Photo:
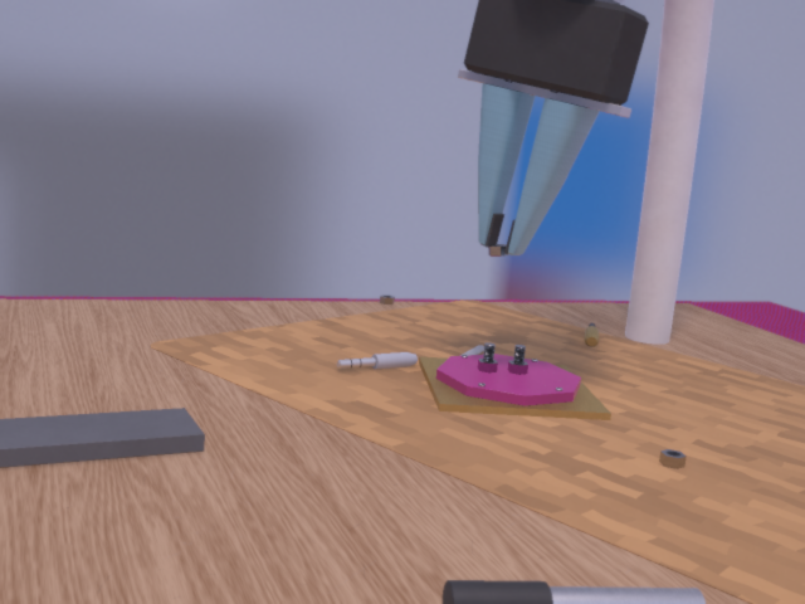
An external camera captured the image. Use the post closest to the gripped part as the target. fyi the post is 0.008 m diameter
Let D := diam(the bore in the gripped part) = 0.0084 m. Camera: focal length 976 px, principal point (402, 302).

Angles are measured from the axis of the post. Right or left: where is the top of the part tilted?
left
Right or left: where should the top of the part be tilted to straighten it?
right
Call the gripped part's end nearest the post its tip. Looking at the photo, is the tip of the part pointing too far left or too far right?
It's pointing too far right.
